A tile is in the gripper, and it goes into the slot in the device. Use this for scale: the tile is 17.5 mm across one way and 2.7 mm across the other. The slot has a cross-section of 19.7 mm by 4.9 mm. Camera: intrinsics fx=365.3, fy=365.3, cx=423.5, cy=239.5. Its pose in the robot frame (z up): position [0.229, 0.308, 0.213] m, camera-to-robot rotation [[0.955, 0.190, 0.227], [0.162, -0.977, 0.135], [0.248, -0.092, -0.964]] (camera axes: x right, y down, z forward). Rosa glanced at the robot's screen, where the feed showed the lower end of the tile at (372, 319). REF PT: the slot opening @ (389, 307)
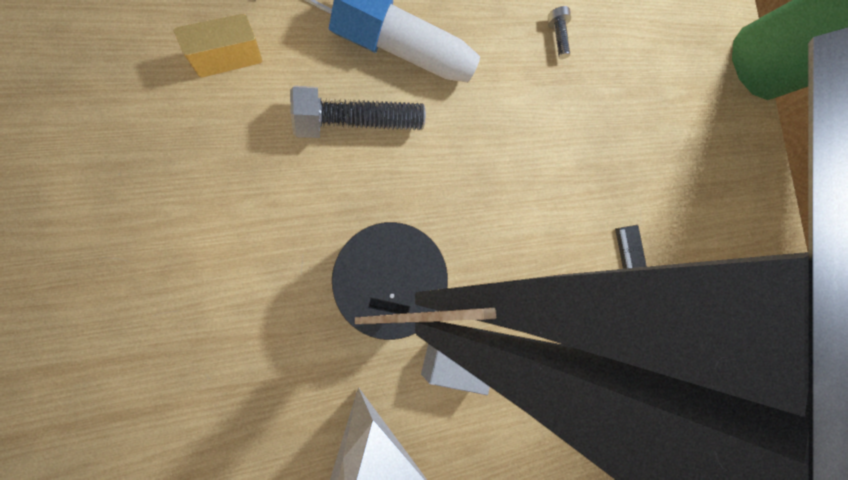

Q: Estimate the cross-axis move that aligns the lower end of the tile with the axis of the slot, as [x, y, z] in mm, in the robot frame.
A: [7.8, 6.2, 0.0]
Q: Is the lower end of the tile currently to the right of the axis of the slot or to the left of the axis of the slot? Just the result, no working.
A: left
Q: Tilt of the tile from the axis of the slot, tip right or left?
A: left
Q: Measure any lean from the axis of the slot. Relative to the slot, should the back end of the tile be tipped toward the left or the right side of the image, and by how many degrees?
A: Toward the left side, 19 degrees
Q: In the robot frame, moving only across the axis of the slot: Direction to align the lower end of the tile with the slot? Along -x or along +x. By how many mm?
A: +x, 7.8 mm
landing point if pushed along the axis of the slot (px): (371, 317)
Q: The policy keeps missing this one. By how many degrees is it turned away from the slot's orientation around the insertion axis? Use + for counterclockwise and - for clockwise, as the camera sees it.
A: 15°
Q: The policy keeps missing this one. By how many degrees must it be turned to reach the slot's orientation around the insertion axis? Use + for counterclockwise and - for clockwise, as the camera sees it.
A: -15°
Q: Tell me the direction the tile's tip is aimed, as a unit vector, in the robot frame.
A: [-0.31, -0.18, -0.94]
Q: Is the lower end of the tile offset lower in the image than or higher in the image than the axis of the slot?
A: lower
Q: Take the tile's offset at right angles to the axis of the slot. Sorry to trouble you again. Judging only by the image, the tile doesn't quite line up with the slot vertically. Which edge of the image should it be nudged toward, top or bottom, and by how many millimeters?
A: Top, 4.8 mm
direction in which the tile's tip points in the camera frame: [-0.55, 0.20, 0.81]
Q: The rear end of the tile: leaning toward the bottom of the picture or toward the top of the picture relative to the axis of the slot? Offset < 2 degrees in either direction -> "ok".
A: up
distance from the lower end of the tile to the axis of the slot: 9.9 mm
